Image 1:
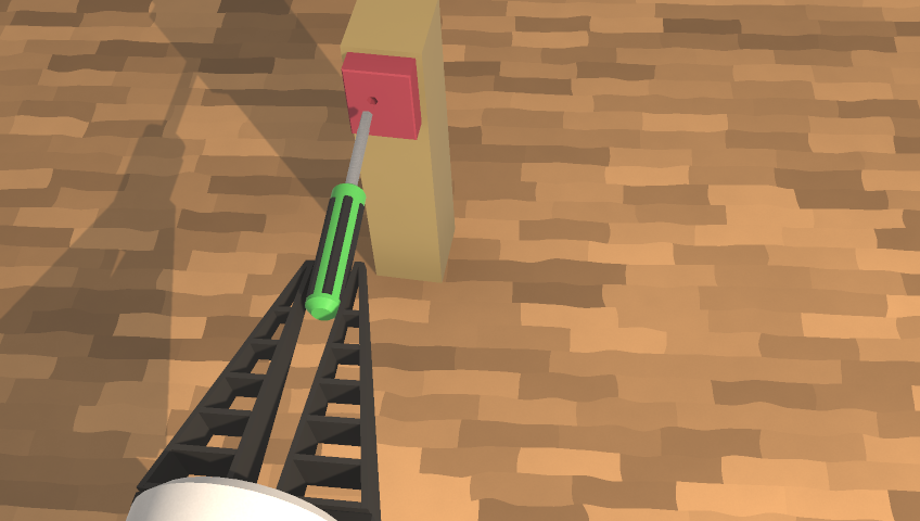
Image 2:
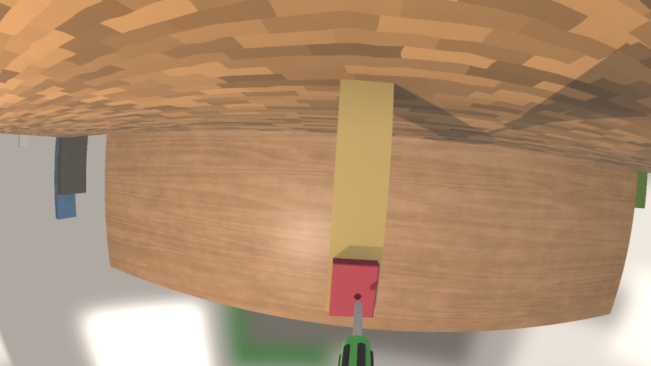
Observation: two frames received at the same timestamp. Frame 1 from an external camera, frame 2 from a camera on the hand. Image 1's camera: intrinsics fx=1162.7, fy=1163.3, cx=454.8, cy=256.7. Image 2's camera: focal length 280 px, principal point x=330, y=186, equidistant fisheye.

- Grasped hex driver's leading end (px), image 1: x=367, y=114
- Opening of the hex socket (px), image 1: x=372, y=100
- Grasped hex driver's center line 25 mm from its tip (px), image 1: x=357, y=155
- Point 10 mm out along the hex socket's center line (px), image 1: x=367, y=116
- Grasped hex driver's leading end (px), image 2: x=358, y=303
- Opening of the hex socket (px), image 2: x=357, y=296
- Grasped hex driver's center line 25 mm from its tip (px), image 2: x=357, y=323
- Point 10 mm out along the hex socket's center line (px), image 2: x=358, y=303
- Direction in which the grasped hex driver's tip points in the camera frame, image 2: [0.11, -0.06, 0.99]
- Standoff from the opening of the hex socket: 0.94 cm
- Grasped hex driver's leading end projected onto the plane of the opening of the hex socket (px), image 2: x=357, y=297
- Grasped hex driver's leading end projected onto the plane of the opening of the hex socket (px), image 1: x=371, y=99
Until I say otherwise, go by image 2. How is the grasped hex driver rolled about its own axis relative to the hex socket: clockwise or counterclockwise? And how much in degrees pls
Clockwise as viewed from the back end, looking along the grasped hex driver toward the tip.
Hard to tell from this view: somewhere between 6° clockwise and 22° counterclockwise. A closer look or another angle would help.
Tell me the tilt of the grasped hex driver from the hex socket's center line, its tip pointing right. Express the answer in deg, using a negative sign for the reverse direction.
4
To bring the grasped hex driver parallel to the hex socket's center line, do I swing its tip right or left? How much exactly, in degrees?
4° left
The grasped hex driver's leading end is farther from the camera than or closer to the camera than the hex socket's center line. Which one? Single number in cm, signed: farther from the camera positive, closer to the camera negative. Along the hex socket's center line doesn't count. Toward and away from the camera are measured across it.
0.07
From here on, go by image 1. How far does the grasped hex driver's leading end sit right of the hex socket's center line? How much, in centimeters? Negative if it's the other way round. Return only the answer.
-0.03
